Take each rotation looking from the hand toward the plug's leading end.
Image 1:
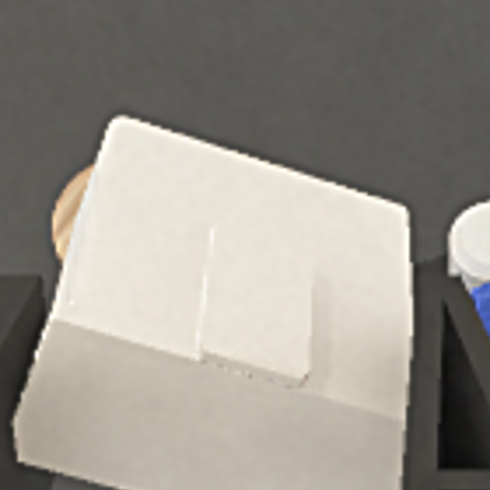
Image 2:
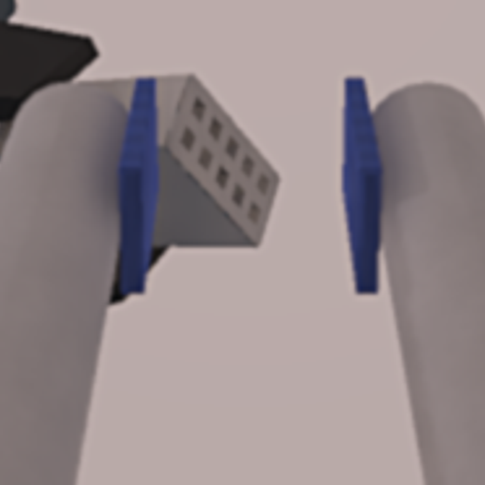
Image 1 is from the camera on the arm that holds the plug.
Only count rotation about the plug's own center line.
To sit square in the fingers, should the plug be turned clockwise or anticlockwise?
Anticlockwise
